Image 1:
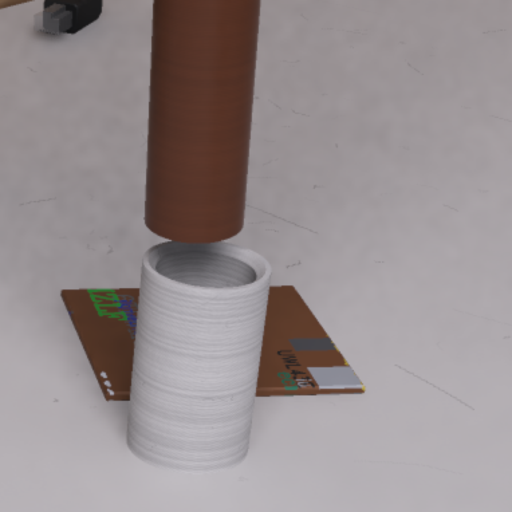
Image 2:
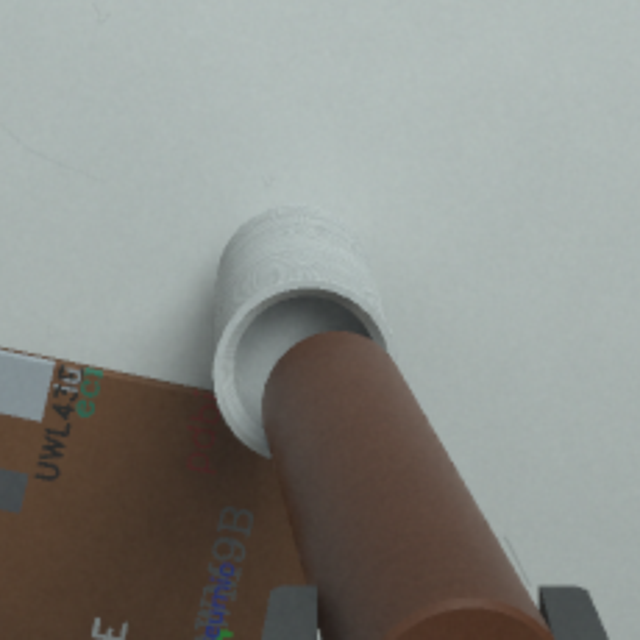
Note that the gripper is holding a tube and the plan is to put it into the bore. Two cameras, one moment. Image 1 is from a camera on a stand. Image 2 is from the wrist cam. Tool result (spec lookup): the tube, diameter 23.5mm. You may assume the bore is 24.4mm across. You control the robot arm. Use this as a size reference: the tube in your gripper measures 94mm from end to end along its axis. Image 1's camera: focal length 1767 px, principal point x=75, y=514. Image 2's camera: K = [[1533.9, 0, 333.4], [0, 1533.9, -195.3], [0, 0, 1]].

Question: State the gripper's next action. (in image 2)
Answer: Tilt the tube's tail end 5° left, pivoting on its tip. Shift the tube 3.7 mm left and 2.0 mm closer to the camera. Then push it straight in.
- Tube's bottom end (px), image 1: x=194, y=221
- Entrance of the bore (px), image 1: x=206, y=263
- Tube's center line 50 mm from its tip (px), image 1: x=206, y=13
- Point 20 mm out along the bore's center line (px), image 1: x=215, y=184
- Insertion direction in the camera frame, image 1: [-0.06, 0.86, 0.51]
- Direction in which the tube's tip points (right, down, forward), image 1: [-0.01, 0.82, 0.57]
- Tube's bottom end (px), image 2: x=334, y=405
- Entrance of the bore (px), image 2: x=306, y=372
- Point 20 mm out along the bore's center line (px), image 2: x=312, y=420
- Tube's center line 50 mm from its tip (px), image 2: x=388, y=536
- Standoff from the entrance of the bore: 10.7 mm
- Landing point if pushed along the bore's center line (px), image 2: x=329, y=380
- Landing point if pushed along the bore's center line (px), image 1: x=189, y=263
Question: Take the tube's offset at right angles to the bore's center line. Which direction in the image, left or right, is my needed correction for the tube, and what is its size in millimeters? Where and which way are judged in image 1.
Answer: Right, 4.1 mm
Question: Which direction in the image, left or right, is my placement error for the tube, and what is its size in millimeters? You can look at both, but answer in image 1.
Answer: Left, 4.1 mm
